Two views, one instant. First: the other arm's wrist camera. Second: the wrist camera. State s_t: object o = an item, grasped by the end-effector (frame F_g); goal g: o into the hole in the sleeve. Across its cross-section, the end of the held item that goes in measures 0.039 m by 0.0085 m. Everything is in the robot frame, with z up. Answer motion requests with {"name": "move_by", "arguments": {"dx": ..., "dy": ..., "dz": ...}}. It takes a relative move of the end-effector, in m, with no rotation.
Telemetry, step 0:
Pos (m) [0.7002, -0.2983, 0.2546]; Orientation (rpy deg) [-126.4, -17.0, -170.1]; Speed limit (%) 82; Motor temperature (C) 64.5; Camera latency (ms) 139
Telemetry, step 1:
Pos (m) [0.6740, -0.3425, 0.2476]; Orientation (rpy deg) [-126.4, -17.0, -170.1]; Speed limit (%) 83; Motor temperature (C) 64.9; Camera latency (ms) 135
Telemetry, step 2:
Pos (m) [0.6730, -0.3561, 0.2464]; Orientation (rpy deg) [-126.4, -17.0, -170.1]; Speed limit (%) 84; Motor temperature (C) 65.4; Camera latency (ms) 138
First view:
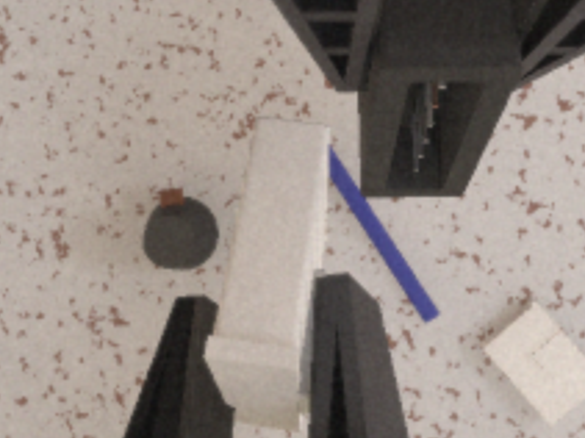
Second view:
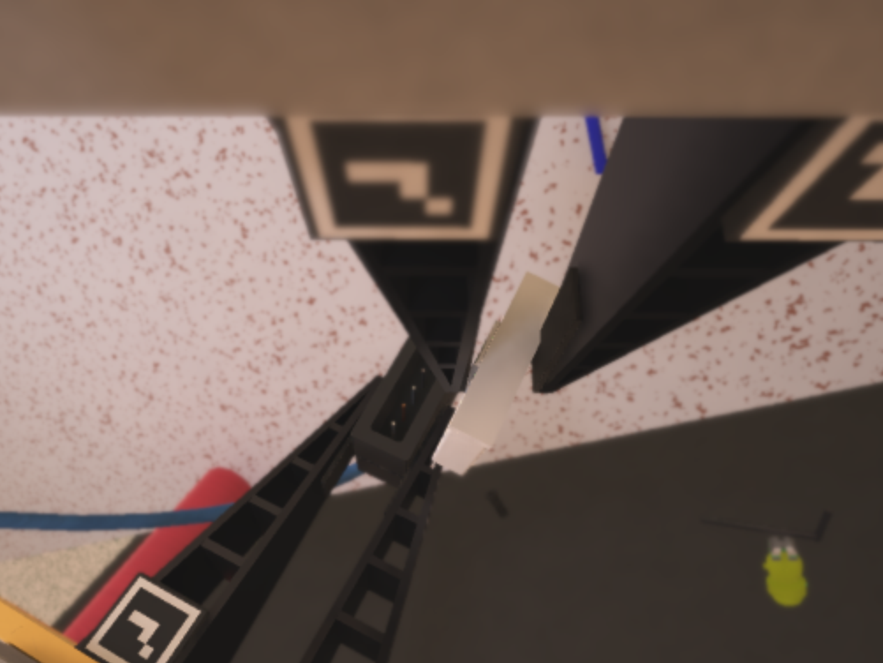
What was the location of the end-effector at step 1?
[0.6740, -0.3425, 0.2476]
